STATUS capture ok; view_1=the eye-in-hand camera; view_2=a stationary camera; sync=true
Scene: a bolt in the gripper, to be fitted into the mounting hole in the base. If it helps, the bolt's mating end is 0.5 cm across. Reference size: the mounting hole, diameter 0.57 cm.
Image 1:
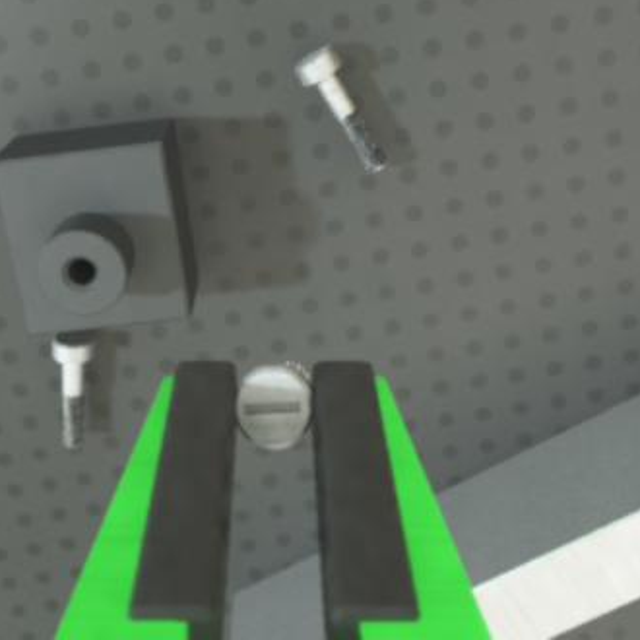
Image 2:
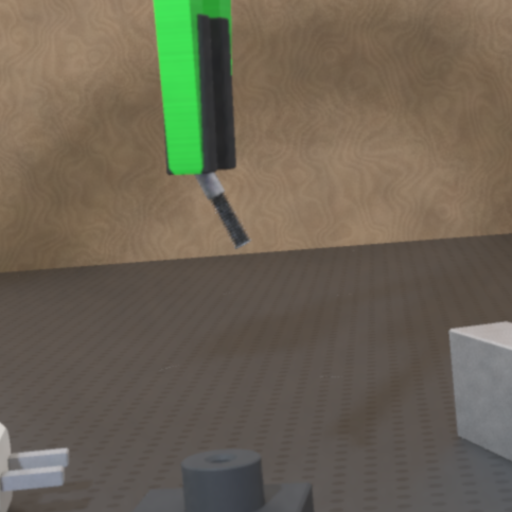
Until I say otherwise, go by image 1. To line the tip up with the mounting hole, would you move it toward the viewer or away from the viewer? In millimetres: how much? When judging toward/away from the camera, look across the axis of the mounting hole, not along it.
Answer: Away, 12.7 mm
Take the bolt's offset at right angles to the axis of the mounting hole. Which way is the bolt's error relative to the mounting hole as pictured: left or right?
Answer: Right
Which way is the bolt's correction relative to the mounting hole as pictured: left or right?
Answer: Left
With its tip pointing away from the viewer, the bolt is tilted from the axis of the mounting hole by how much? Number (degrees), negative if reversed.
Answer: 21
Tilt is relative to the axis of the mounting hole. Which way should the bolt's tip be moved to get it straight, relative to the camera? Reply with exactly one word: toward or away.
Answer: toward
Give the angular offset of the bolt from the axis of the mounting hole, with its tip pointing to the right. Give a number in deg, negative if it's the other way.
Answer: 11
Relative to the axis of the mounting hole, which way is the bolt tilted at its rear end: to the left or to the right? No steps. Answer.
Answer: Left
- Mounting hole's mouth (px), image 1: x=80, y=274
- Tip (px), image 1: x=292, y=378
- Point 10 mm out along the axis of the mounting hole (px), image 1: x=69, y=296
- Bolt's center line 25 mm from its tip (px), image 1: x=275, y=403
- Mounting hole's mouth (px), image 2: x=220, y=458
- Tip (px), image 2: x=243, y=244
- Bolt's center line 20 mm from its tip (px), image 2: x=205, y=175
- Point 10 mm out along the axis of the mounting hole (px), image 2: x=217, y=413
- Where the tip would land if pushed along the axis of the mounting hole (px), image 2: x=258, y=417
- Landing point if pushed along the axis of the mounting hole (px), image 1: x=288, y=262
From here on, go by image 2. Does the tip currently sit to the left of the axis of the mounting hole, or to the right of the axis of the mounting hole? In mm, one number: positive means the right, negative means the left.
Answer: 9.6
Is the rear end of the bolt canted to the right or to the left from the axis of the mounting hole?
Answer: Left
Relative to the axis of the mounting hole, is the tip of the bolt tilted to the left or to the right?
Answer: Right
